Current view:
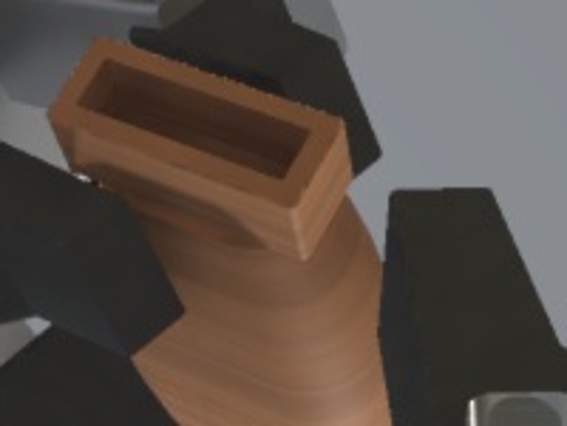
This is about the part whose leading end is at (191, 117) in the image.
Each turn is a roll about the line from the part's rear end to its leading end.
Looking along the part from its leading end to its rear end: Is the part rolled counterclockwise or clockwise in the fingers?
Counterclockwise
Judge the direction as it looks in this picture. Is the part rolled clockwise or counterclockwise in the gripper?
Counterclockwise
